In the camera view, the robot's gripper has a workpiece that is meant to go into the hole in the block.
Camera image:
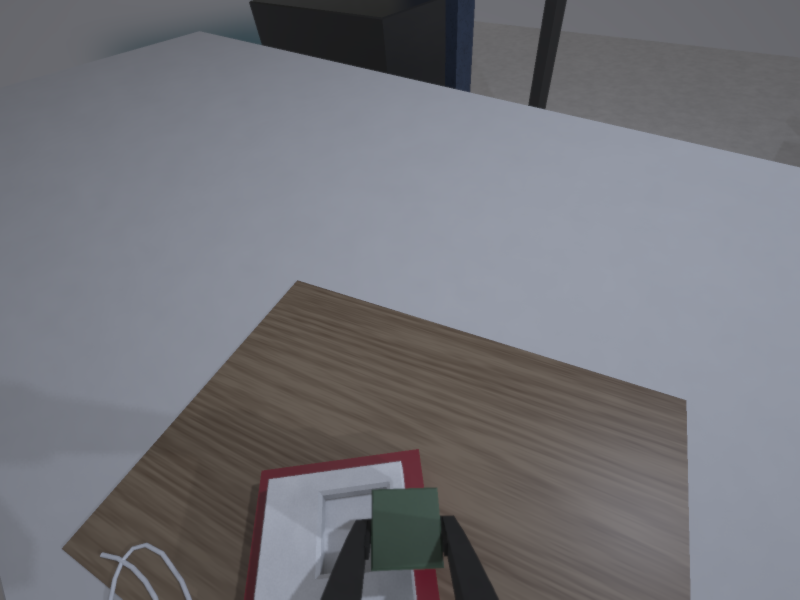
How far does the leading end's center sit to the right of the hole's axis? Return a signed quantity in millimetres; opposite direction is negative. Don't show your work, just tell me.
+26.5
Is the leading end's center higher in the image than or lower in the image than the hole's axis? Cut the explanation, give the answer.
Lower
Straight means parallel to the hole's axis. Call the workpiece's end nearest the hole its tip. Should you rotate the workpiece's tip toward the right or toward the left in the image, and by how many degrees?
Toward the right, 7°
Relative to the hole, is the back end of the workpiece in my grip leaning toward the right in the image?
Yes
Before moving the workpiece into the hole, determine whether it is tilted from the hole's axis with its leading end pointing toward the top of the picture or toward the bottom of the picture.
Up
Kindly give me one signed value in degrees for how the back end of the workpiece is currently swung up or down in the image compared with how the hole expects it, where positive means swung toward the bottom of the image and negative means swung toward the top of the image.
+6°
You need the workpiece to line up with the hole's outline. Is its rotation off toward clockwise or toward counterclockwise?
It's off toward clockwise.
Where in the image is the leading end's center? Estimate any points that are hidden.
(403, 531)
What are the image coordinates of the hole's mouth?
(354, 527)
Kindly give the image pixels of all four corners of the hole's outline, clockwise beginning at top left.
(321, 494), (386, 485), (392, 563), (319, 574)
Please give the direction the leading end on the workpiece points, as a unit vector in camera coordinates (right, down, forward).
[-0.04, 0.59, 0.80]
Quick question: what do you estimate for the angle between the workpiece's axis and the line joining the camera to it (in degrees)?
5
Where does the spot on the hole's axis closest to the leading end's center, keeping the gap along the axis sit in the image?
(351, 522)
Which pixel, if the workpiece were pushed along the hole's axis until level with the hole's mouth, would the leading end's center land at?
(405, 536)
